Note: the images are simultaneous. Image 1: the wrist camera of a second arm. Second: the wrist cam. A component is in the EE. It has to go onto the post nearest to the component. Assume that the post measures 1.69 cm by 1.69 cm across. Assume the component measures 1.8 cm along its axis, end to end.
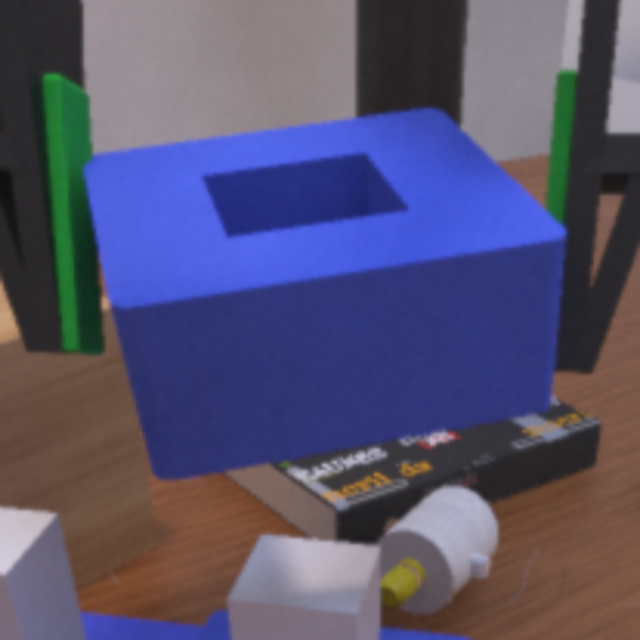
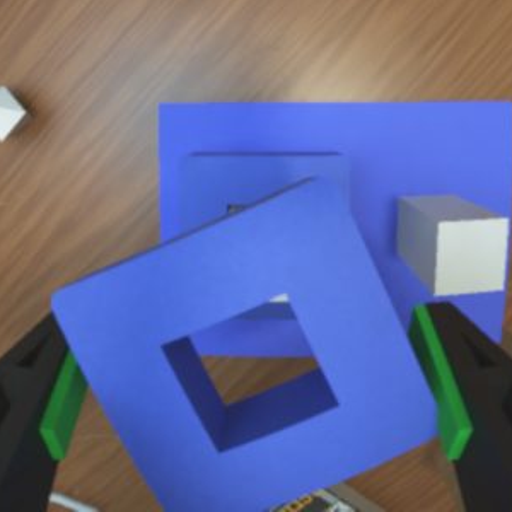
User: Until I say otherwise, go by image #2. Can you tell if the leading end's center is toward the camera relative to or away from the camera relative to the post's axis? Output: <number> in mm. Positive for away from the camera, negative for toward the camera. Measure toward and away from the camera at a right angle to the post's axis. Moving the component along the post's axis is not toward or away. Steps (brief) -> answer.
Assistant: Image #2: leading end at (251, 341), post at (260, 264)
Image #1: leading end at (317, 356), post at (306, 571)
Let g be the gap along the axis, d the offset away from image #2's camera, and s the offset to the right in image #2
s ≈ 0.1 mm
In image #2 it looks 13.5 mm out along the axis: 0.27 g + 0.96 d = 13.5
In image #1 it looks 25.2 mm out along the axis: 0.86 g + 0.48 d + 0.19 s = 25.2
Solving: g = 25.4 mm, d = 6.9 mm
Final answer: 6.9
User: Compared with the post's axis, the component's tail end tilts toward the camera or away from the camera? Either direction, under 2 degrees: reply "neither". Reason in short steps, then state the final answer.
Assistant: If it were straight, the component would be seen about 24° from end-on
It's seen about 18° from end-on
Its tail end leans 24 - 18 = 6° toward the camera, so its leading end points away from the camera
Final answer: Toward
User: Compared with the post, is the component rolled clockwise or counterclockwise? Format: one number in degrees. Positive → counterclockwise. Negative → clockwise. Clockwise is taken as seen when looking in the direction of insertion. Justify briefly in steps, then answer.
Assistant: Across its leading end, its midline runs from (138, 384) to (368, 287)
Matched to the post, that would run from (125, 336) to (378, 337)
So it's rolled about 25° counterclockwise
Final answer: 25
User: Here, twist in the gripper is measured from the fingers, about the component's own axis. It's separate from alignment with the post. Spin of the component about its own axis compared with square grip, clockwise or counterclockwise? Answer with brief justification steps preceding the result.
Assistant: Across its leading end, its midline runs from (138, 384) to (368, 287)
Square in the fingers, that would run from (125, 336) to (378, 337)
So it's rolled about 25° counterclockwise
Final answer: Counterclockwise
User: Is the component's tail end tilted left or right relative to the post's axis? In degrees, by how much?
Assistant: Right, 2 degrees
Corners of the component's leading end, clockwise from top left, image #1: (118, 309), (438, 258), (556, 412), (154, 486)
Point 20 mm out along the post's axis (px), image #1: (300, 423)
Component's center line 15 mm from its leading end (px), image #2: (251, 372)
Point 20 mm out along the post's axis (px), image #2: (257, 294)
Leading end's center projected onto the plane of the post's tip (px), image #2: (257, 293)
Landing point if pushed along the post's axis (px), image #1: (322, 547)
